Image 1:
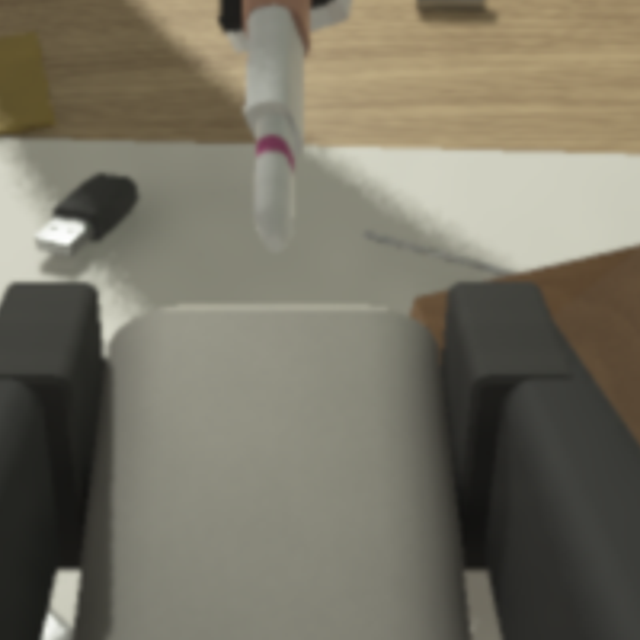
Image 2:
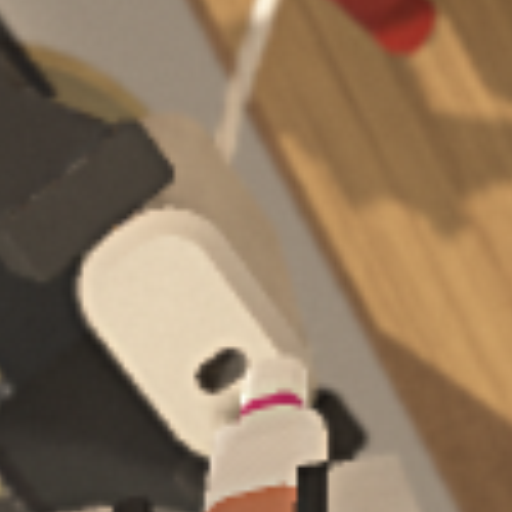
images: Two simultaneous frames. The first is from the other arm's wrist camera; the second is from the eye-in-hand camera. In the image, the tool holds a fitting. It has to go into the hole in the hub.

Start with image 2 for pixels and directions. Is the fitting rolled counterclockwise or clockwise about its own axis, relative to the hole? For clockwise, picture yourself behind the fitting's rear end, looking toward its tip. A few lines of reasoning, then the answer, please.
Across its tip, its midline runs from [259, 370] to [292, 361]
Matched to the hole, that would run from [261, 374] to [290, 357]
So it's rolled about 18° clockwise
Final answer: clockwise
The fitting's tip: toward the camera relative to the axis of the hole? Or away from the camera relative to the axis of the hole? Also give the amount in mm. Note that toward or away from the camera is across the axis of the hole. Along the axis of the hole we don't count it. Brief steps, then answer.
Image 2: tip at [275, 366], hole at [222, 370]
Image 1: tip at [273, 243], hole at [315, 352]
Let g be the gap along the axis, d the offset away from image 2's camera, and s the offset to the right in image 2
s ≈ 5.4 mm
In image 2 it looks 0.1 mm out along the axis: 0.32 g + 0.94 d - 0.04 s = 0.1
In image 1 it looks 12.0 mm out along the axis: 0.77 g + 0.26 d - 0.58 s = 12.0
Solving: g = 22.1 mm, d = -7.2 mm
Final answer: 7.2 mm toward
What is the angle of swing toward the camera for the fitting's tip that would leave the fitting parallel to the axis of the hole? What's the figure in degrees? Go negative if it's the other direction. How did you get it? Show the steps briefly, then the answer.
Tip at [275, 366]
20 mm back along its center line: [269, 460]
If it were straight, that would be at [292, 443]
The difference has a component of 14.2 px away from the camera
At about 11.22 px/mm, that's 14.2 / 11.22 = 1.3 mm
Its rear end leans asin(1.3 / 20) = 4° that way, so its tip points toward the camera
Final answer: -4
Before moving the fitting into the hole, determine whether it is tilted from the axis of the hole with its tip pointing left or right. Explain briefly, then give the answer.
Tip at [275, 366]
20 mm back along its center line: [269, 460]
If it were straight, that would be at [292, 443]
The difference has a component of 25.2 px left
At about 12.1 px/mm, that's 25.2 / 12.1 = 2.1 mm
Its rear end leans asin(2.1 / 20) = 6° that way, so its tip points right
Final answer: right
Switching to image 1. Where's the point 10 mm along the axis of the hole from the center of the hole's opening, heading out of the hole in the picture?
[313, 272]
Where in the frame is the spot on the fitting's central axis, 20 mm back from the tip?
[275, 109]
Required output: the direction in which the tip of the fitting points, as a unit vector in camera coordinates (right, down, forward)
[-0.01, 0.84, -0.54]
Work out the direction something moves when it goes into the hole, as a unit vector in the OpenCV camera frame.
[0.00, 0.77, -0.64]
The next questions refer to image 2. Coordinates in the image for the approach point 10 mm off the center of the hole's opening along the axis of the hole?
[225, 402]
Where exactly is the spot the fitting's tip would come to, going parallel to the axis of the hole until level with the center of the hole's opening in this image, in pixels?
[262, 300]
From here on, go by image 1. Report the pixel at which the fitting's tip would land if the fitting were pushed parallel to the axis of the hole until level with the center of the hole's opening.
[272, 404]
